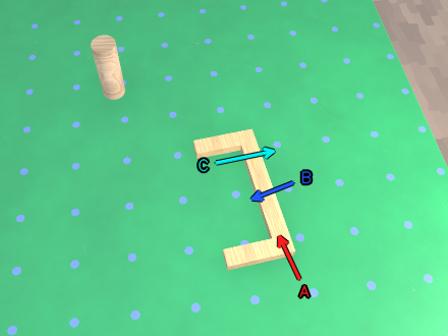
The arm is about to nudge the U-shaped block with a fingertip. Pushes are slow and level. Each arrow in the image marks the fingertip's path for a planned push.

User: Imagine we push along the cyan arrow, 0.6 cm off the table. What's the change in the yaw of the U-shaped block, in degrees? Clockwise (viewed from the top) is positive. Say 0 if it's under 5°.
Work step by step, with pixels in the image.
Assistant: The push goes from (216, 162) to (273, 151).
In the image, it goes mostly right.
The center of mass is at (251, 192).
The push's line passes above the center of mass.
Pushing right, above the center of mass, turns it clockwise.
Answer: 21
